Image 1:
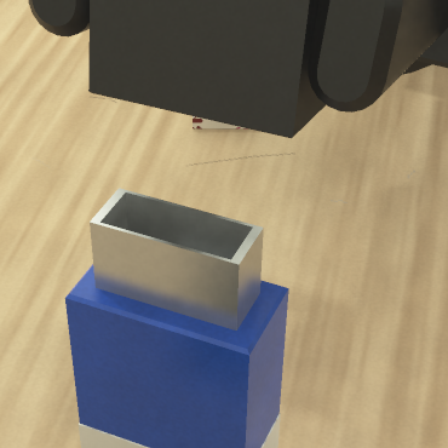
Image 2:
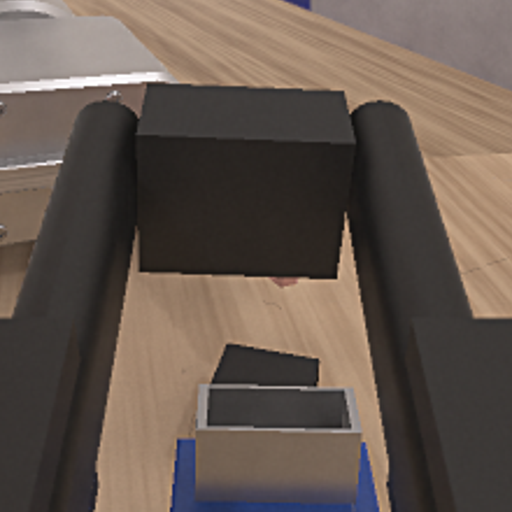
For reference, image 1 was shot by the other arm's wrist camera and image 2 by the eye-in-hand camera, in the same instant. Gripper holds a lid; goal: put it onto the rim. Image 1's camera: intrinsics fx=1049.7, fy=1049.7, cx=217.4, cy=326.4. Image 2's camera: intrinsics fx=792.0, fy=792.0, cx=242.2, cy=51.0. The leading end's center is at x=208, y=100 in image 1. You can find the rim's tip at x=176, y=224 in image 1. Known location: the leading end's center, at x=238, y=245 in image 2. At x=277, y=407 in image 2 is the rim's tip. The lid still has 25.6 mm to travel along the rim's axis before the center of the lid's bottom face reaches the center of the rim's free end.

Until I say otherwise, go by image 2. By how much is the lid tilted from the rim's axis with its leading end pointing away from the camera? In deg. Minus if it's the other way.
12
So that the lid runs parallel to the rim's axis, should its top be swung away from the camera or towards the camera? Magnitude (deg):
Away, 12 degrees
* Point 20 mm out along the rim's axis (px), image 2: x=283, y=295
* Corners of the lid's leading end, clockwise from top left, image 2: x=148, y=213, x=327, y=220, x=336, y=281, x=138, y=274
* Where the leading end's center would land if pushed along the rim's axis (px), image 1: x=207, y=251
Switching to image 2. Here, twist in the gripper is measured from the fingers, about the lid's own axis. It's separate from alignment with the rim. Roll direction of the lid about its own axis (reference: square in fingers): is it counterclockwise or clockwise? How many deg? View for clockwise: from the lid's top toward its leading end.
0 degrees
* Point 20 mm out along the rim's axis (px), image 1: x=174, y=111
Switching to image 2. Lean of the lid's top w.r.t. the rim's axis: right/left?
Right
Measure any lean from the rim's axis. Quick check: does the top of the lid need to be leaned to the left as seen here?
Yes.
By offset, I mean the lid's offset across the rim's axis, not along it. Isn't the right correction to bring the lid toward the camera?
Yes
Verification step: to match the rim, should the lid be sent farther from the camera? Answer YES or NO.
NO
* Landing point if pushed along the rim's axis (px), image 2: x=233, y=388
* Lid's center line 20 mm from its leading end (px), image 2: x=244, y=135
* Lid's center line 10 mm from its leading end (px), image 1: x=213, y=24
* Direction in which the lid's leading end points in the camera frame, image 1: [-0.08, 0.85, 0.53]
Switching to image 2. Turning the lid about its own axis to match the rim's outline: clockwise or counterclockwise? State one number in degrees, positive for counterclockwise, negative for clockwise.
0
